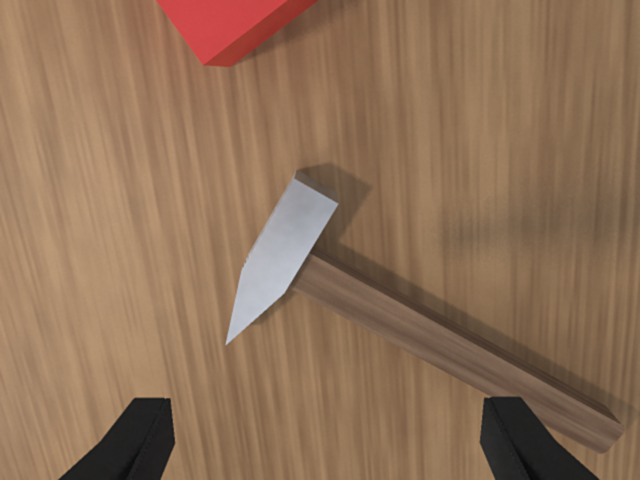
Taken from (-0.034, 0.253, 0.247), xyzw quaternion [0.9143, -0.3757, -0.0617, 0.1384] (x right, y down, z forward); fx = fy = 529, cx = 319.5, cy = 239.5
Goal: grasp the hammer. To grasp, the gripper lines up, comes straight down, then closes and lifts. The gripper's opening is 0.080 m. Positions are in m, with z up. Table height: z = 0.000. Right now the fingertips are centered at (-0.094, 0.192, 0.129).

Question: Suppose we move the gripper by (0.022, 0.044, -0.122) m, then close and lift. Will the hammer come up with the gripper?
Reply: No

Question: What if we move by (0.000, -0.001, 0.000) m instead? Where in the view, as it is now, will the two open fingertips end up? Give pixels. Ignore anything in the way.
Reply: (175, 422) and (483, 421)

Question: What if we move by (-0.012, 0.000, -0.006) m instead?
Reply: (150, 432) and (440, 432)
